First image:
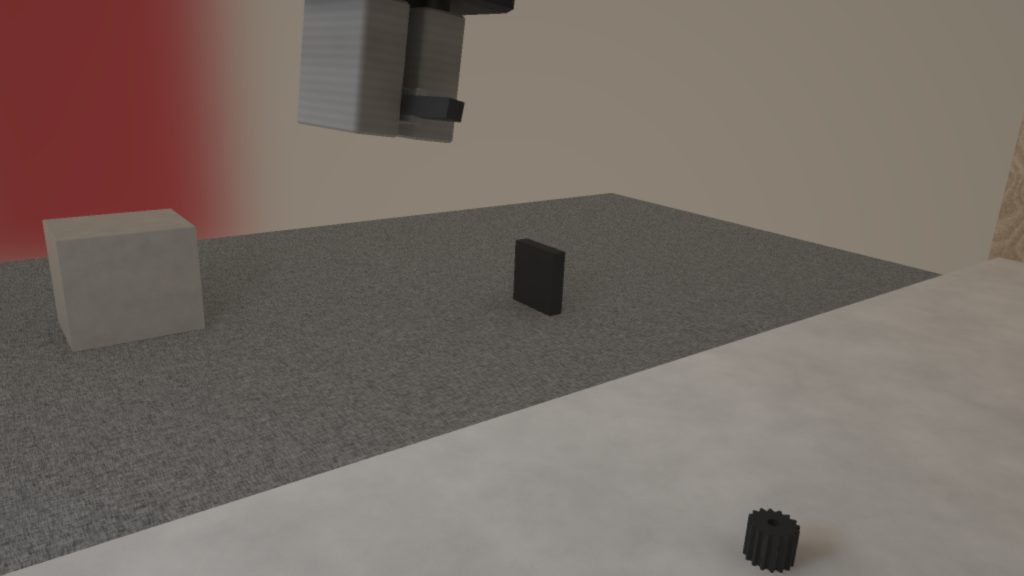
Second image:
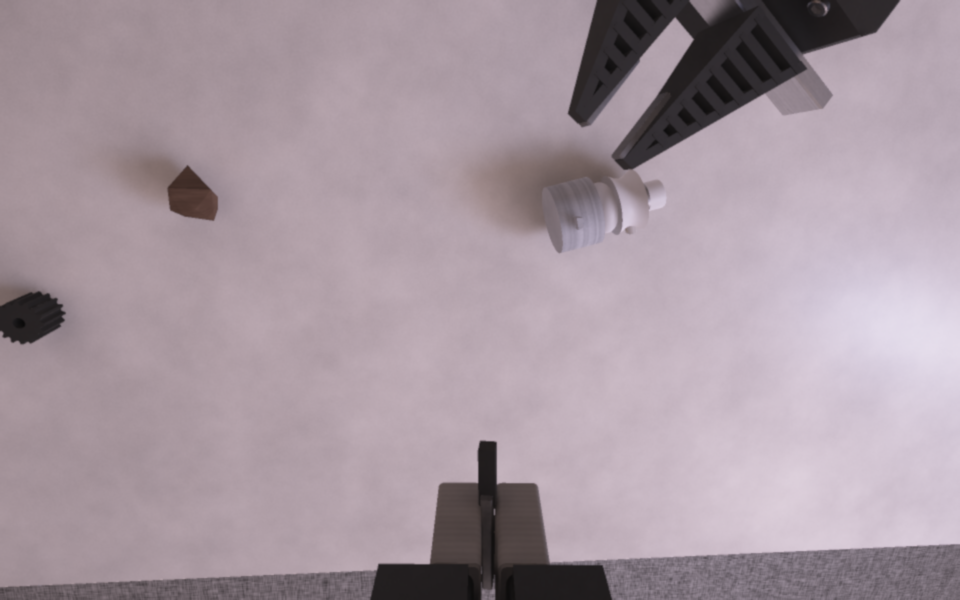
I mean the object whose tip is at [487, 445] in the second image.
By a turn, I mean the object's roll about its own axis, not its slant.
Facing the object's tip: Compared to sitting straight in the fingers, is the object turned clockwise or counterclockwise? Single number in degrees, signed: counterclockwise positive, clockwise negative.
-7

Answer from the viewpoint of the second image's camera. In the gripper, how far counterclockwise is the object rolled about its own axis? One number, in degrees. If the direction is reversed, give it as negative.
-7

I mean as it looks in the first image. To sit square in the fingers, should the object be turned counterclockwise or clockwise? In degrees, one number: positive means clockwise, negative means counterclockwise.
-7
